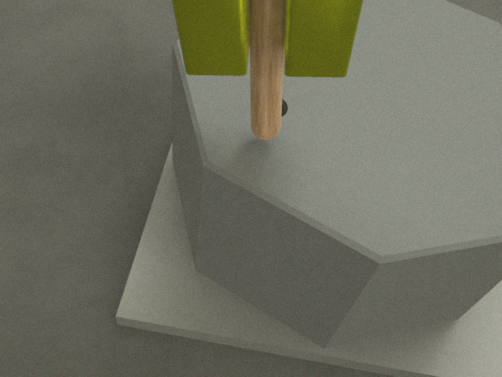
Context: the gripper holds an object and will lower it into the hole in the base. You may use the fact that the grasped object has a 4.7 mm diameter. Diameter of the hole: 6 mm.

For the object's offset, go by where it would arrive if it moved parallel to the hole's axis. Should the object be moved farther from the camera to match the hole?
Yes

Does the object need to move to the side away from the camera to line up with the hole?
Yes

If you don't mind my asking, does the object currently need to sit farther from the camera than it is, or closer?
farther

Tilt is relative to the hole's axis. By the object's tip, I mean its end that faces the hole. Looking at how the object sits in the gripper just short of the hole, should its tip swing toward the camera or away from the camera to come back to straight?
Its tip should swing 7° away from the camera.

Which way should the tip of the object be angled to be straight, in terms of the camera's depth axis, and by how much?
Away from the camera, 7°

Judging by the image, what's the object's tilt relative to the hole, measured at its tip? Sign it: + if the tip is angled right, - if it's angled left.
9°
